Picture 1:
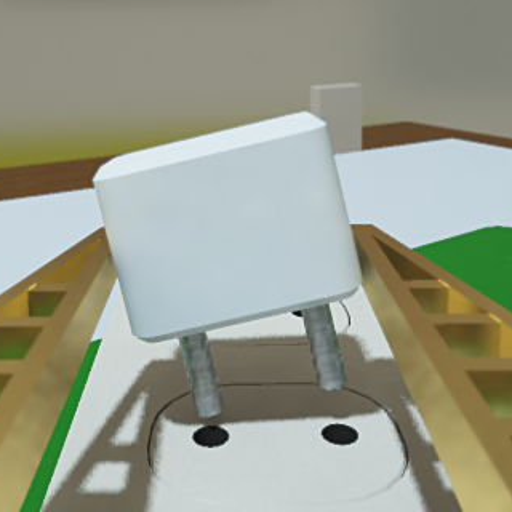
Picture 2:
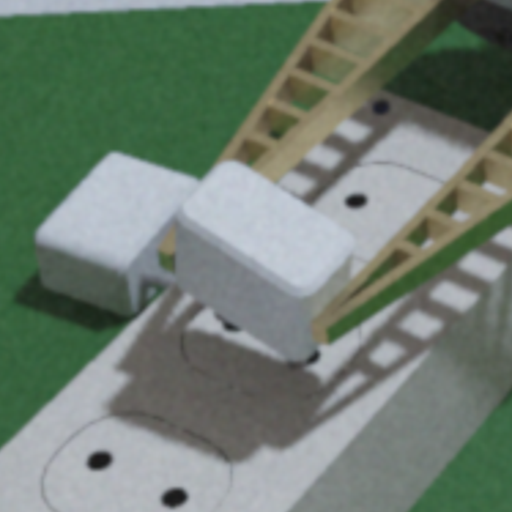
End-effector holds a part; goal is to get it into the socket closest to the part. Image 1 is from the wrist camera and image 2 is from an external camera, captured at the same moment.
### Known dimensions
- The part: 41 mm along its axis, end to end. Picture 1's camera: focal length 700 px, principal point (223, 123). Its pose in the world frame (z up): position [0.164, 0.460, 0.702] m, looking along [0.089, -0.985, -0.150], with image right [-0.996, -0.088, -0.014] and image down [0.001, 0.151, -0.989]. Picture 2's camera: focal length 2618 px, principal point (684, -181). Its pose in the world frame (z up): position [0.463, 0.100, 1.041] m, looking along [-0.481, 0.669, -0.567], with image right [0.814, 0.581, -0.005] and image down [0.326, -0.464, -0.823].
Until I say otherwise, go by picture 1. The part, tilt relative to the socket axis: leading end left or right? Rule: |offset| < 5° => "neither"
right

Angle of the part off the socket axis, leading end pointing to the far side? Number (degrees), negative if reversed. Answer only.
-4

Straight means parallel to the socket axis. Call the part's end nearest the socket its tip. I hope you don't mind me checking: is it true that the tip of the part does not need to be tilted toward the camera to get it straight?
Yes

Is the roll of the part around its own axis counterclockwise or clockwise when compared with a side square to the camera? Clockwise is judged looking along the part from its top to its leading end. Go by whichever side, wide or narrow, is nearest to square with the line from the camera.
clockwise

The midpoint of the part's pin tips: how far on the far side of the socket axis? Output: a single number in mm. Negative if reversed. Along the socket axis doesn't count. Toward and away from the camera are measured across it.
+3.5

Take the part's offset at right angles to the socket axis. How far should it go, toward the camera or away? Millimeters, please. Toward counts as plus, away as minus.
+3.5 mm

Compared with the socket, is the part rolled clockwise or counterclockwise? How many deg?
1° clockwise

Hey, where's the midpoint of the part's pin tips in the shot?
(272, 399)

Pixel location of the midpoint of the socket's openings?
(275, 435)

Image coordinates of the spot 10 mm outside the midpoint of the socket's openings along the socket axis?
(275, 371)

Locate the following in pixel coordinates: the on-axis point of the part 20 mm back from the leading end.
(241, 272)

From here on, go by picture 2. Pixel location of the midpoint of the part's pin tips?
(259, 338)

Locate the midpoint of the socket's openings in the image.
(271, 339)

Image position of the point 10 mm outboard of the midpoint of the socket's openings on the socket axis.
(266, 305)

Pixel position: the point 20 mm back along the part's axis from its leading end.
(262, 283)

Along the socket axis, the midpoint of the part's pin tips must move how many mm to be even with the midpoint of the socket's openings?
3.7 mm

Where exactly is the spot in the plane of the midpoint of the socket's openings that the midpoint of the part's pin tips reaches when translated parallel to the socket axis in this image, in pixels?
(261, 351)

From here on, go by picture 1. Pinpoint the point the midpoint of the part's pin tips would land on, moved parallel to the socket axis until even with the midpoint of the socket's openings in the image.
(272, 421)
